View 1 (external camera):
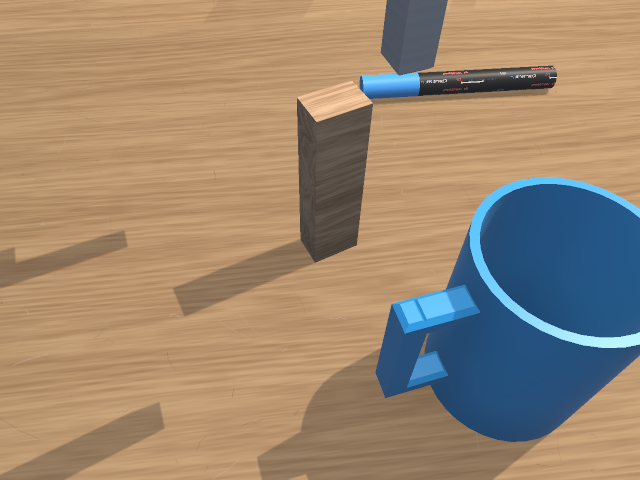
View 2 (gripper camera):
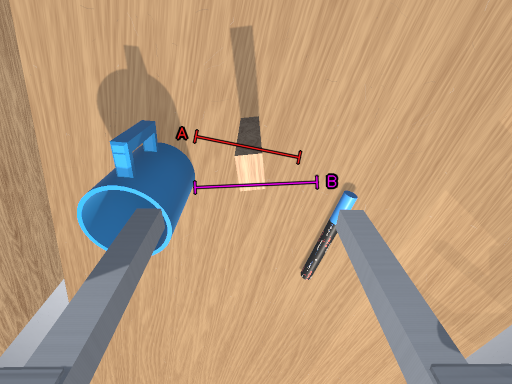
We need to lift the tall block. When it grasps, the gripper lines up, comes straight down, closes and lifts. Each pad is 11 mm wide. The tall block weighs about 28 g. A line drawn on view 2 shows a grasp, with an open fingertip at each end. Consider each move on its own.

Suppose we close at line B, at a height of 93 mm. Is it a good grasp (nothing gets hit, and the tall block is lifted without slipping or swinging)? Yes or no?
Yes

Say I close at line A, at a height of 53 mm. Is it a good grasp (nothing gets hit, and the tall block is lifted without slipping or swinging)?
Yes.

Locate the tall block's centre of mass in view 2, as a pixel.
(250, 147)
